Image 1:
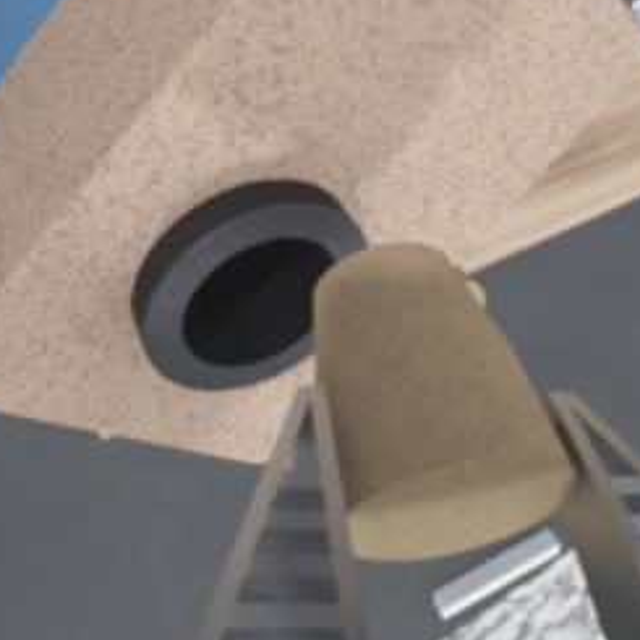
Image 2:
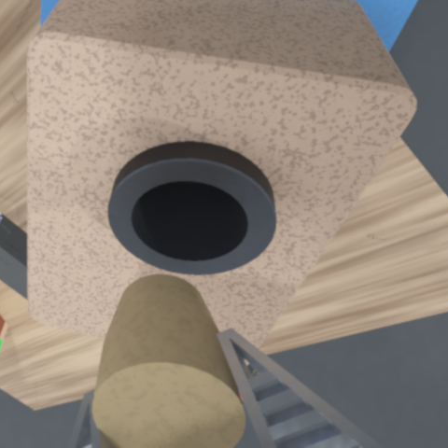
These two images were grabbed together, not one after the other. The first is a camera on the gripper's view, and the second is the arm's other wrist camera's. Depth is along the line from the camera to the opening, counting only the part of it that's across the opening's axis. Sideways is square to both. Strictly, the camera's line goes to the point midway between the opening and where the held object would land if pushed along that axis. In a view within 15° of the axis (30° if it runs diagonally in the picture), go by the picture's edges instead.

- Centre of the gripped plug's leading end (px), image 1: (383, 287)
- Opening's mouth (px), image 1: (262, 304)
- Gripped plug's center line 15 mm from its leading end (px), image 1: (417, 392)
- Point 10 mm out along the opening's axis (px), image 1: (291, 356)
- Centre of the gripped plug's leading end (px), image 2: (161, 307)
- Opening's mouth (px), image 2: (187, 223)
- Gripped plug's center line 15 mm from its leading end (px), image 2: (163, 358)
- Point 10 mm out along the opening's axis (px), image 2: (185, 257)
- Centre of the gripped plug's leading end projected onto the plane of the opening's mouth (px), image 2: (166, 266)
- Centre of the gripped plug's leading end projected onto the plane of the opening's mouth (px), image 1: (339, 228)
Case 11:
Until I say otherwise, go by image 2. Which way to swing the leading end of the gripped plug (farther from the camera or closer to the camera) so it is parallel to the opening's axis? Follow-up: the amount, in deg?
15 degrees closer
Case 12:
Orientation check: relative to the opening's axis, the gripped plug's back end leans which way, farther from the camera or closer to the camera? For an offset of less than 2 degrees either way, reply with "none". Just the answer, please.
Closer
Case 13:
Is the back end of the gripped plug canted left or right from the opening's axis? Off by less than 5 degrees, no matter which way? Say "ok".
Right
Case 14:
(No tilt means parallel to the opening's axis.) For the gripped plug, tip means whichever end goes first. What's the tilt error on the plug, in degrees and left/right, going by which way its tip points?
6° left
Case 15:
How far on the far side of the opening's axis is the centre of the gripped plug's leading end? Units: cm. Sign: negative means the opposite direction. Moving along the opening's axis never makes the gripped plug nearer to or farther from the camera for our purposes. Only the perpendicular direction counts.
1.57
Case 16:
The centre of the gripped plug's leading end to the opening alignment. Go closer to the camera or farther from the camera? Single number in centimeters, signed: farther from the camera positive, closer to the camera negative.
-1.57
